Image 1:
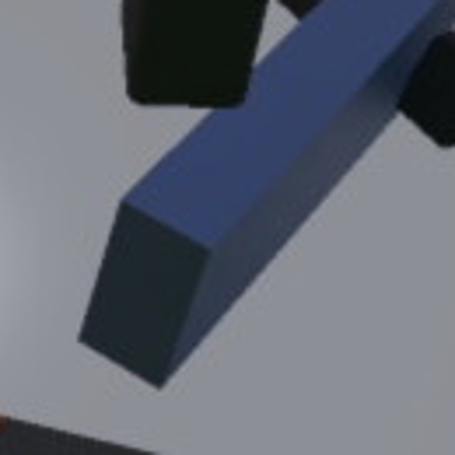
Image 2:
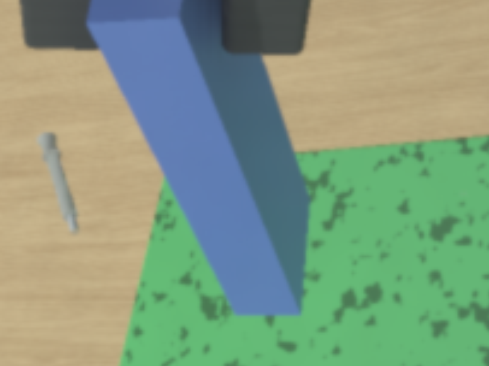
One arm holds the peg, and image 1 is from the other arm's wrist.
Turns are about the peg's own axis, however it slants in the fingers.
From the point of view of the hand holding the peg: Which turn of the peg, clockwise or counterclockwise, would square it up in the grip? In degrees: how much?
Counterclockwise, 6.5°
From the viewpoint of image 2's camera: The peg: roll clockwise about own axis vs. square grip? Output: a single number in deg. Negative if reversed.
+6.5
